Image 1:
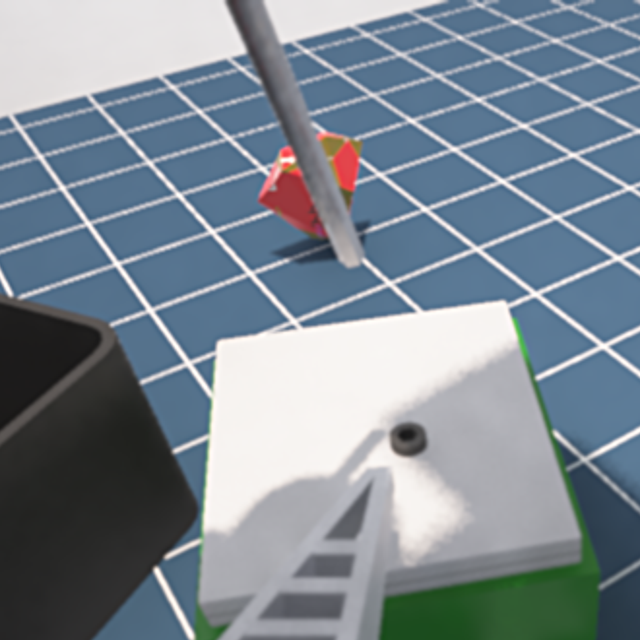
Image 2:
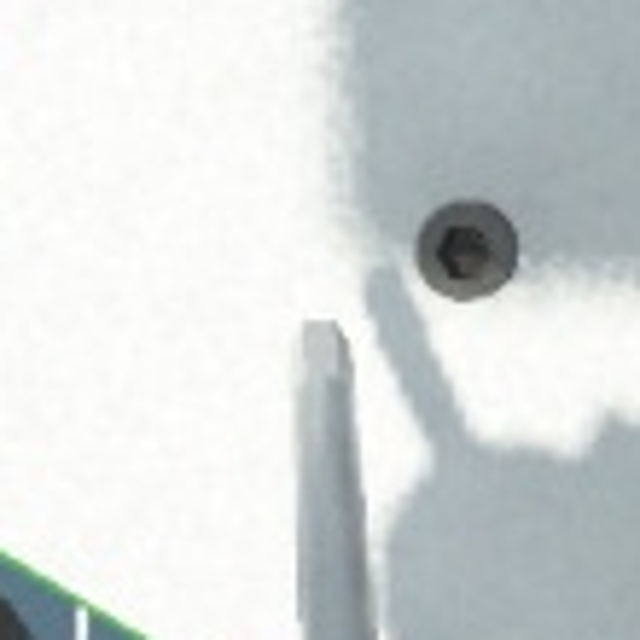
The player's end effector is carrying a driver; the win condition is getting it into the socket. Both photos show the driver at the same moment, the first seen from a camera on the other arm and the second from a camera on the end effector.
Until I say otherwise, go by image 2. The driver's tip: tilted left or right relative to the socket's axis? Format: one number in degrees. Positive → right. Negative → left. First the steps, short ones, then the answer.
Tip at (319, 345)
30 mm back along its center line: (332, 549)
If it were straight, that would be at (180, 395)
The difference has a component of 140.1 px right
At about 18.3 px/mm, that's 140.1 / 18.3 = 7.7 mm
Its back end leans asin(7.7 / 30) = 15° that way, so its tip points left
Answer: -15

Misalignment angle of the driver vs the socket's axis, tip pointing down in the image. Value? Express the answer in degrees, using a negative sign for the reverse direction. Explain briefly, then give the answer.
Tip at (319, 345)
30 mm back along its center line: (332, 549)
If it were straight, that would be at (180, 395)
The difference has a component of 154.6 px down in the image
At about 18.89 px/mm, that's 154.6 / 18.89 = 8.2 mm
Its back end leans asin(8.2 / 30) = 16° that way, so its tip points up in the image
Answer: -16

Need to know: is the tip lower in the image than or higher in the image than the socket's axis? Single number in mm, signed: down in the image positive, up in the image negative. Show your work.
Tip at (319, 345), socket at (463, 252)
Gap along the axis ≈ 38.2 mm
Pushed straight in, it lands at (448, 298)
Its miss has a component of 46.5 px down in the image
Scale that way ≈ 14.03 px/mm
Offset = 46.5 / 14.03 = 3.3 mm
Answer: 3.3

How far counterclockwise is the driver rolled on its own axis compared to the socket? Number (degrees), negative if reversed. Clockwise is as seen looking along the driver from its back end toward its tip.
0

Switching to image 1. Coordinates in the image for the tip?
(352, 258)

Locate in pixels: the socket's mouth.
(407, 434)

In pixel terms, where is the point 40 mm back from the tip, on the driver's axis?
(254, 24)

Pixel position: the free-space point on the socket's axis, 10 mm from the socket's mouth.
(400, 394)

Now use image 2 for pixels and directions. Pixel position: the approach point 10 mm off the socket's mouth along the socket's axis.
(434, 261)

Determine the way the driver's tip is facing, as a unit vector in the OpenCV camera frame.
[-0.04, -0.49, 0.87]

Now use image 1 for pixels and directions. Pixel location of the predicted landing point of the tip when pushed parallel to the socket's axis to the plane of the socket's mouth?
(389, 439)
